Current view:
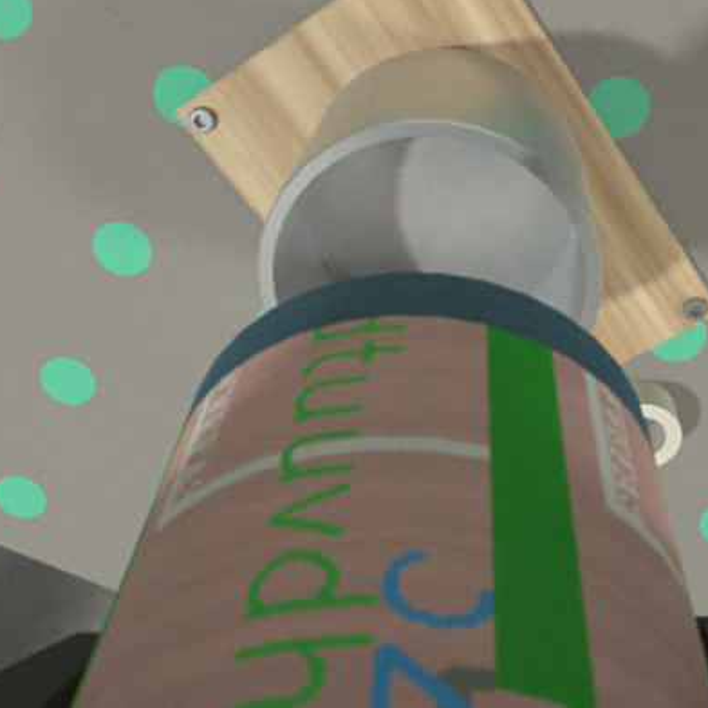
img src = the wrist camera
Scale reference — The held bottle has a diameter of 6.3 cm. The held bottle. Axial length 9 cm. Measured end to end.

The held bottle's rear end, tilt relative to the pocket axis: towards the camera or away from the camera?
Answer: away

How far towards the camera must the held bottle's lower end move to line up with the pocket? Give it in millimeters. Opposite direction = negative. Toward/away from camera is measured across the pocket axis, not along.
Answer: -8.1

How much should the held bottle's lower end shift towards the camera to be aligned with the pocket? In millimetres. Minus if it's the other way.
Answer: -8.1

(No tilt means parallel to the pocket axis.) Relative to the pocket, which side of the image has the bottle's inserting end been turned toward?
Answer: Left

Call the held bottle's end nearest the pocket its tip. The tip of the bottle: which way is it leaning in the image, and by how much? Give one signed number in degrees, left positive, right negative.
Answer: 2.4°
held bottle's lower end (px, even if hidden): (419, 457)
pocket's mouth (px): (429, 285)
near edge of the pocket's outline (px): (449, 138)
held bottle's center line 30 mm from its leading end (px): (407, 644)
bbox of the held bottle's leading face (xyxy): [206, 277, 630, 603]
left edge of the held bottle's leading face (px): (206, 435)
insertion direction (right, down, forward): [0.04, -0.41, 0.91]
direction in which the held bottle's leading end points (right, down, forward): [0.00, -0.47, 0.88]
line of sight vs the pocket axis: 28.4 degrees
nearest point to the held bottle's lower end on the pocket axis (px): (396, 501)
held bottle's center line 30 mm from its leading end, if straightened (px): (397, 630)
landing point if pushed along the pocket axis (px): (445, 251)
